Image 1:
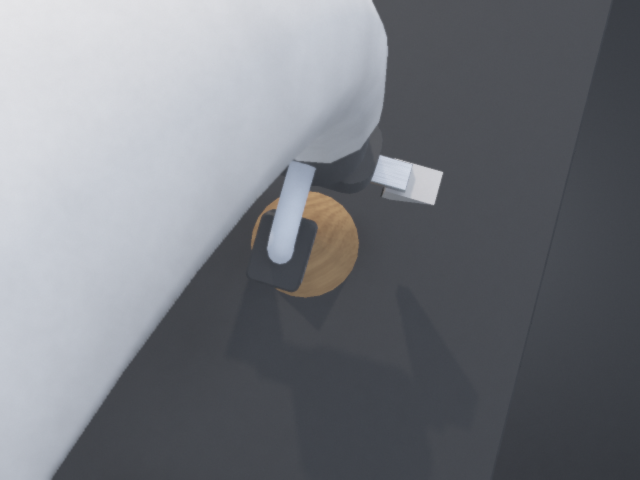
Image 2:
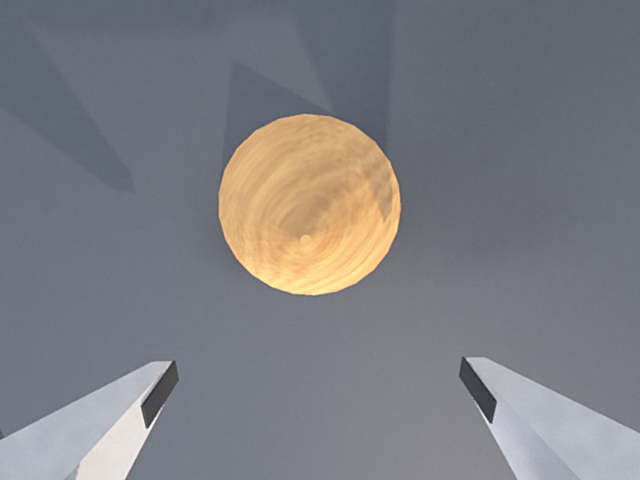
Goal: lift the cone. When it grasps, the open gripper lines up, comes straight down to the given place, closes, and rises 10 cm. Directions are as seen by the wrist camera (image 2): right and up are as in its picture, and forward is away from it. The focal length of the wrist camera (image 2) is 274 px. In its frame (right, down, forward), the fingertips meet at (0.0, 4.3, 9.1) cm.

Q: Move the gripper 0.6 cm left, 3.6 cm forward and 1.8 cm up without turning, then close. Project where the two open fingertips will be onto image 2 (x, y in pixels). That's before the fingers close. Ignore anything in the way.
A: (205, 294) and (407, 292)

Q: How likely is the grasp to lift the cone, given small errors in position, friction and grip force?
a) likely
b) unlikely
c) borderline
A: b

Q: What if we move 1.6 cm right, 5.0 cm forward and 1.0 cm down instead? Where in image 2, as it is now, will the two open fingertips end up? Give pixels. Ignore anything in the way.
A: (259, 343) and (441, 340)

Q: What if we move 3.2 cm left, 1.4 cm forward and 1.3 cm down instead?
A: (112, 385) and (357, 382)
